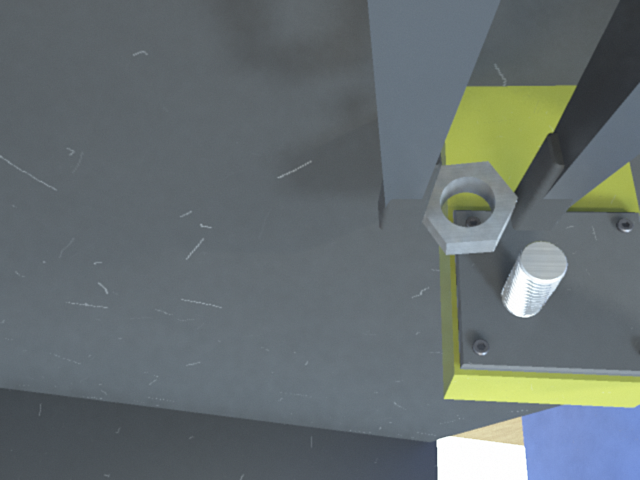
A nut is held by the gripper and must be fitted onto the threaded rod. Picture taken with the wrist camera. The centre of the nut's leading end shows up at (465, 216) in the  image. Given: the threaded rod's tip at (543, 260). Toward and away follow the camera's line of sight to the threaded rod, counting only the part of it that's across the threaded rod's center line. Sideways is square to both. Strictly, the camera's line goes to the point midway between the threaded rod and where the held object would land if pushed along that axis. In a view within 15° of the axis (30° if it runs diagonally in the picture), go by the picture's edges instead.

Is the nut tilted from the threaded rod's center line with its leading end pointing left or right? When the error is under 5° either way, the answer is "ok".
ok
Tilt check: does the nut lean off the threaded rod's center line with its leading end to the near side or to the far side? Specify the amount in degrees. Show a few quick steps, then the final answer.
If it were straight, the nut would be seen about 31° from end-on
It's seen about 19° from end-on
Its back end leans 31 - 19 = 12° to the near side, so its leading end points to the far side
=> 12° to the far side
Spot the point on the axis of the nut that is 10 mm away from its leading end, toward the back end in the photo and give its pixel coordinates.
(467, 202)
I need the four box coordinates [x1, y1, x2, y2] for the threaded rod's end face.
[520, 240, 567, 281]
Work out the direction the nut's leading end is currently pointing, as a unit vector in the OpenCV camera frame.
[0.20, 0.28, 0.94]
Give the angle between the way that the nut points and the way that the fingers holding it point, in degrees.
15
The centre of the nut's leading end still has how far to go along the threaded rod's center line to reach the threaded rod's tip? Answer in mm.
9.4 mm
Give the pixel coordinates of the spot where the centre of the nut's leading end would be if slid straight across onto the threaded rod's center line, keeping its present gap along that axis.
(553, 243)
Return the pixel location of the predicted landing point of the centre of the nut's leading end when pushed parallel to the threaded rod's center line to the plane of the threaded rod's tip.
(461, 234)
